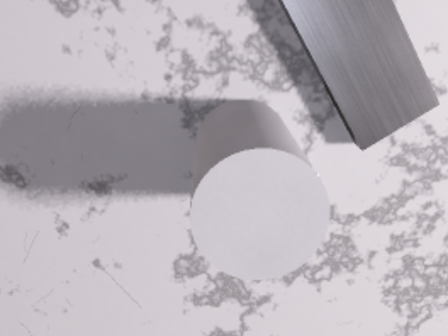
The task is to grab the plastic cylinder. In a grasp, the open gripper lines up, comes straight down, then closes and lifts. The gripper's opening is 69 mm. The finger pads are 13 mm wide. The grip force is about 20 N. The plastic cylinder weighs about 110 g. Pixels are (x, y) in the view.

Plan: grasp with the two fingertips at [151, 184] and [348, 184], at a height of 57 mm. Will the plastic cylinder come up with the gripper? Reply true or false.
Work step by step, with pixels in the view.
Way in: clear.
The fingers overlap it by 32 mm from their tips.
Width at the pads: 41 mm
Once gripped, the pads press on it head-on.
Weight: about 110 g
Center of mass: [249, 176], 1 mm horizontally from the middle of where it's gripped
The pads can hold that.
Answer: true
